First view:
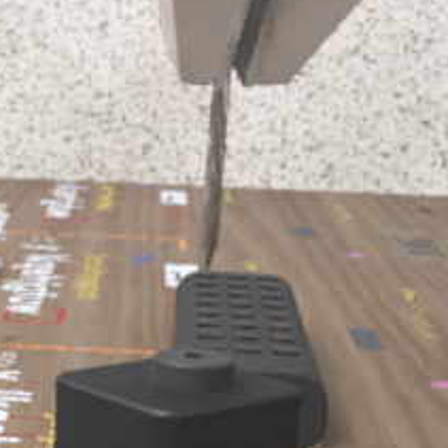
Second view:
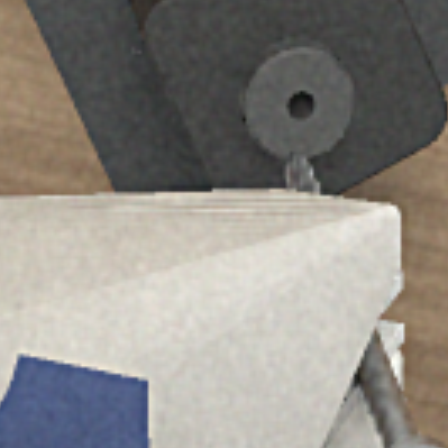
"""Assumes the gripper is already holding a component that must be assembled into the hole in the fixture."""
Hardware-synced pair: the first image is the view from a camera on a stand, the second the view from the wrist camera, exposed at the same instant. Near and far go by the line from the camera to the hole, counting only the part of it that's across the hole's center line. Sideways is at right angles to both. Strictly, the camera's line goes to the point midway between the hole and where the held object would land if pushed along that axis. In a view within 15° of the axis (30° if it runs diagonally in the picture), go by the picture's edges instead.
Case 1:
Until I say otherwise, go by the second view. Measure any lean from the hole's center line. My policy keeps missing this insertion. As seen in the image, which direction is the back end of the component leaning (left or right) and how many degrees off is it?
Left, 3.0 degrees
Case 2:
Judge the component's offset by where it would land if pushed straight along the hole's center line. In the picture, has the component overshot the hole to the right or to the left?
It has overshot to the left.
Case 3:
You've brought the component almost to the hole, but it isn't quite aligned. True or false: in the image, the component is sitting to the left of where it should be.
True
